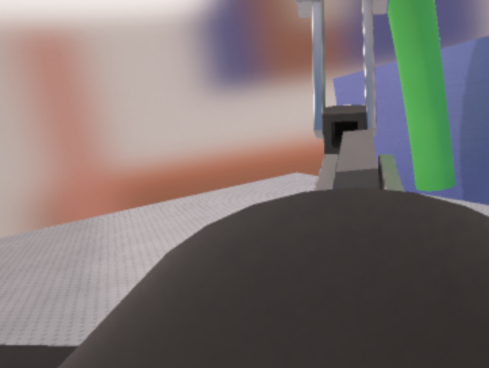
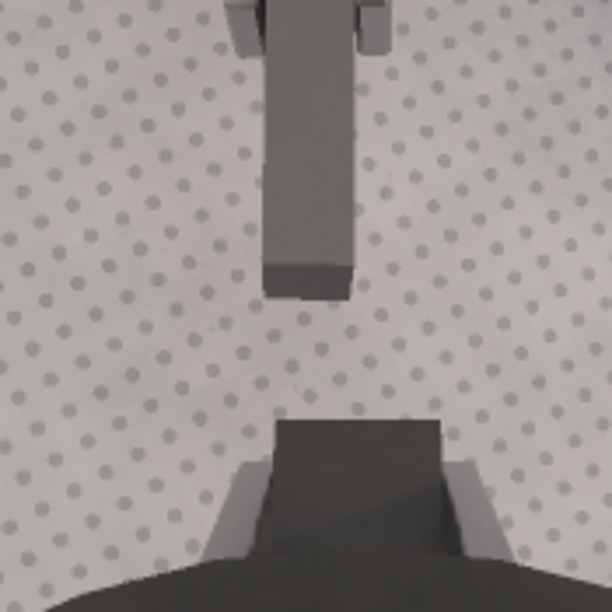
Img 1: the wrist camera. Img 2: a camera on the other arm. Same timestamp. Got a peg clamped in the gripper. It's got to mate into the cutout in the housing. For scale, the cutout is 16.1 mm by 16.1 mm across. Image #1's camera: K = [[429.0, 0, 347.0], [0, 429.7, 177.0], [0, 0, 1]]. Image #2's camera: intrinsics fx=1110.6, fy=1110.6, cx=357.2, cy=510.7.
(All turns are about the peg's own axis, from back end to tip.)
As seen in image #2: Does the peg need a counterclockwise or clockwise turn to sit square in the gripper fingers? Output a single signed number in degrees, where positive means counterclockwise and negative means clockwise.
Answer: 6
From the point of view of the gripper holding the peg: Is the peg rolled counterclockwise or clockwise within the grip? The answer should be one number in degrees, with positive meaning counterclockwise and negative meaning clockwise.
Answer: 6
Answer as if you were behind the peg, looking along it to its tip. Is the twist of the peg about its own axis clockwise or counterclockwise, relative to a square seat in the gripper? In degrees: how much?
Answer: Counterclockwise, 6°
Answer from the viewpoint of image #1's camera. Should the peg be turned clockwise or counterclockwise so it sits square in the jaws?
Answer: Clockwise
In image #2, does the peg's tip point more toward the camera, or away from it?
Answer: Toward
